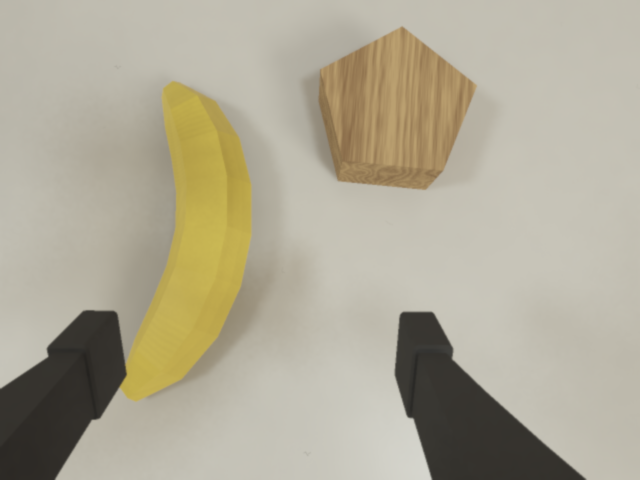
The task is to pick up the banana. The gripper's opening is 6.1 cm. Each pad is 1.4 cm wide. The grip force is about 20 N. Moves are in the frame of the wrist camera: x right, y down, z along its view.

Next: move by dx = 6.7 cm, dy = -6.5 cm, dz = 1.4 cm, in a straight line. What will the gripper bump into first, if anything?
Nothing
